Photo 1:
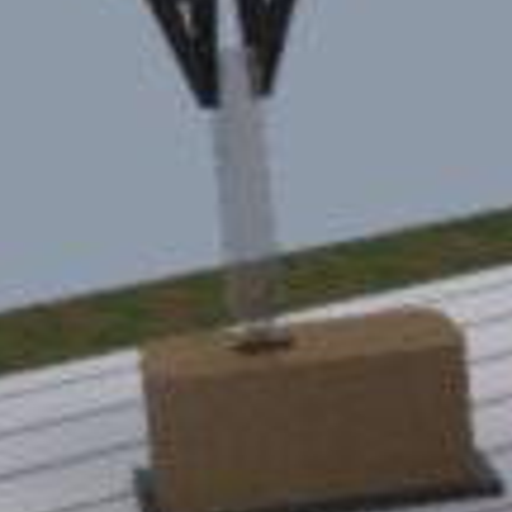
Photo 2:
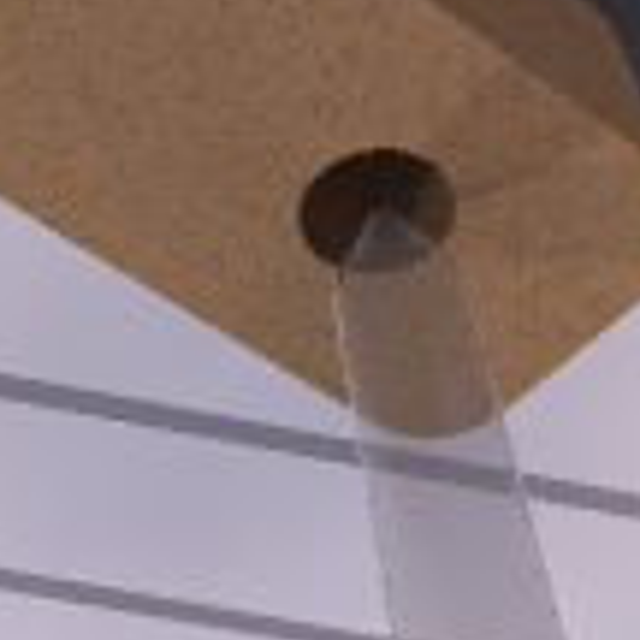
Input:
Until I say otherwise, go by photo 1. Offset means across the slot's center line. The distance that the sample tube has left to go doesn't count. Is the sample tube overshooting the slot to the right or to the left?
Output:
left
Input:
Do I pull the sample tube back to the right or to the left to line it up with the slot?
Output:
right
